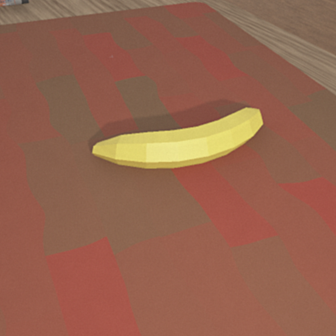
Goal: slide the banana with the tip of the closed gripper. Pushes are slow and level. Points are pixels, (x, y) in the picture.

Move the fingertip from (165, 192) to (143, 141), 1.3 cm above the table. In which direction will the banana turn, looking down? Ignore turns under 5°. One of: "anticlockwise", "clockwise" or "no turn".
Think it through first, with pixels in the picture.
In the picture, it goes mostly up.
The center of mass is at (195, 140).
The push's line passes left of the center of mass.
Pushing up, left of the center of mass, turns it clockwise.
Answer: clockwise
